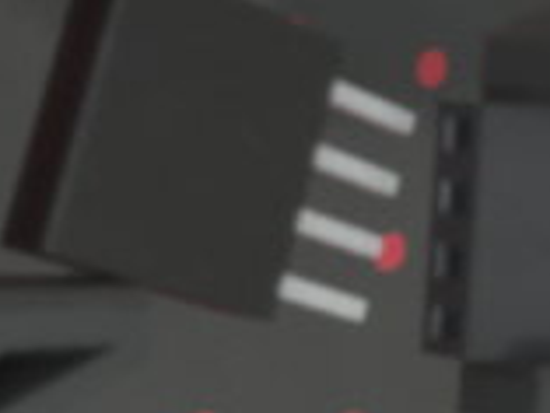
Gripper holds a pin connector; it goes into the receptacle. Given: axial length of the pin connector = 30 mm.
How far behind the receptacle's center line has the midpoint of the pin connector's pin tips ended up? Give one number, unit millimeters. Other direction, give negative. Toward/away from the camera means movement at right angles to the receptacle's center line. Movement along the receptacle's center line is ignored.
2.6

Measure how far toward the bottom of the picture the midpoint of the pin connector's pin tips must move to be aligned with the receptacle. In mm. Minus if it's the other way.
1.0

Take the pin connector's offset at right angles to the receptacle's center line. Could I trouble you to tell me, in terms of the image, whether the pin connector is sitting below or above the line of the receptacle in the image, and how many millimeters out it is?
Above, 1.0 mm

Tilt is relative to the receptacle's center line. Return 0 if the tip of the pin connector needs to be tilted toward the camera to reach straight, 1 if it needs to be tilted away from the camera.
0
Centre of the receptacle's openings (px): (451, 229)
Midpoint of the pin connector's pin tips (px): (382, 216)
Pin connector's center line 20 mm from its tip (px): (182, 140)
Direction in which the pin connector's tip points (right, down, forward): [0.64, 0.28, 0.72]
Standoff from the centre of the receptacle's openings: 5.1 mm
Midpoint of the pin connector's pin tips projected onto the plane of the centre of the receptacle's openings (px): (430, 217)
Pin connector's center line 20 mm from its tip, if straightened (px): (168, 213)
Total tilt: 14.9°
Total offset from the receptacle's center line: 2.7 mm
